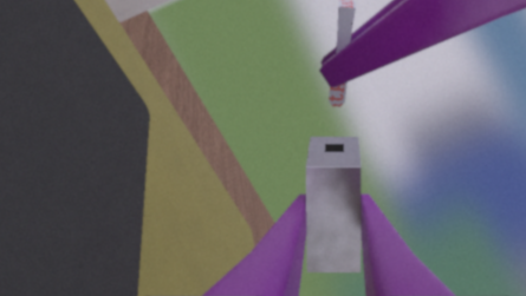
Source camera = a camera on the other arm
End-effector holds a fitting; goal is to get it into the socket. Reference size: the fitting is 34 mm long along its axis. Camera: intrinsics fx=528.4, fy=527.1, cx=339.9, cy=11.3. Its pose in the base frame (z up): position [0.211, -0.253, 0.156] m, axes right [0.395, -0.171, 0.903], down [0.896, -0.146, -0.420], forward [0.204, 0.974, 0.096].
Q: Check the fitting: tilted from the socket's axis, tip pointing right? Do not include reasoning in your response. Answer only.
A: No
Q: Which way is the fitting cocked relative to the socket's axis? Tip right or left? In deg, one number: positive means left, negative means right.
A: 6
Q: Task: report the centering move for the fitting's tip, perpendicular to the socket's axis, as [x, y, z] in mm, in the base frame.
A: [-0.7, -7.6, -1.6]
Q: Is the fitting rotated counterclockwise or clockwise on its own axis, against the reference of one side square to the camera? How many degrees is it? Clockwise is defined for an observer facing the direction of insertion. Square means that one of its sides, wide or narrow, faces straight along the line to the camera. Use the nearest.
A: Hard to tell from this view: probably between 13 degrees clockwise and 21 degrees counterclockwise. I'd look again from closer, or from another side.
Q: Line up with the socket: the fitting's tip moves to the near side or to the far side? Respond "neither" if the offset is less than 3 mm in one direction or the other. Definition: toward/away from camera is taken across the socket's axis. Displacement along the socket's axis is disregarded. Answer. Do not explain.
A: Near side
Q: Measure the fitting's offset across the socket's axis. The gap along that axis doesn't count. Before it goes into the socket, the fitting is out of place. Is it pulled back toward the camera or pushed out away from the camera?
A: Pushed out
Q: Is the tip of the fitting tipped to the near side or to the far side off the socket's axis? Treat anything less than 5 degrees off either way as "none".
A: Far side
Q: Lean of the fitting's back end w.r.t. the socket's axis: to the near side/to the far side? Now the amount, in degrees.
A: Near side, 6 degrees
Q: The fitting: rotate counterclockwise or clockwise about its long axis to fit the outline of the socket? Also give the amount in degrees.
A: Unclear from this view: probably between 11 degrees clockwise and 23 degrees counterclockwise. I'd look again from closer, or from another side.
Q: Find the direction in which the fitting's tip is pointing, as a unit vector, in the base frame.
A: [0.87, 0.12, -0.47]
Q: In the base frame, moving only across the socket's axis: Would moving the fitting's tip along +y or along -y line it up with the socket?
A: -y
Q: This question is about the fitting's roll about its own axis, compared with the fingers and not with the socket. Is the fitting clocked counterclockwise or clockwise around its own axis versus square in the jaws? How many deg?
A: Unclear from this view: probably between 18 degrees clockwise and 16 degrees counterclockwise. A closer look or another angle would help.
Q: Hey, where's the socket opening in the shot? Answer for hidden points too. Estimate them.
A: x=334, y=147
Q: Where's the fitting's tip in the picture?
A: x=336, y=105
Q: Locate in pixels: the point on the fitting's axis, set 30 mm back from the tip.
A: x=345, y=15
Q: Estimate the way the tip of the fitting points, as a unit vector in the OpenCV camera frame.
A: [-0.10, 0.96, 0.25]
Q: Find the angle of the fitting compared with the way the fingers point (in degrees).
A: 52 degrees
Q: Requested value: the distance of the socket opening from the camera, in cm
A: 17.0 cm
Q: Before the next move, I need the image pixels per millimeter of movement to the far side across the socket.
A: 1.3
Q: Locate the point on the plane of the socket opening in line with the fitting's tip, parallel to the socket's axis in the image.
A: x=336, y=138
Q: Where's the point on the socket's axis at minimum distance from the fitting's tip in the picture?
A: x=334, y=113
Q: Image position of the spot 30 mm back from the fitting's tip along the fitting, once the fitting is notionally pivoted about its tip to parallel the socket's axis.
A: x=336, y=13
